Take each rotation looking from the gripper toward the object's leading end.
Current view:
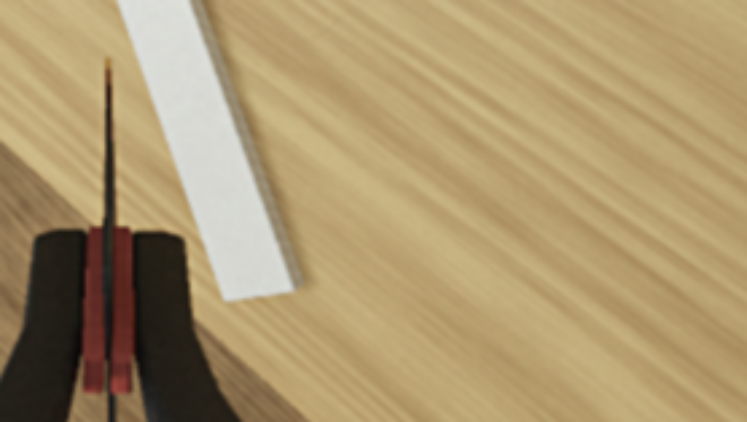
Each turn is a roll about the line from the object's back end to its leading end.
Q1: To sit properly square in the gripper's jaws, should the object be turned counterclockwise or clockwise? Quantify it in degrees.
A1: Clockwise, 3°
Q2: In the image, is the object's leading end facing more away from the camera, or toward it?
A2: Away
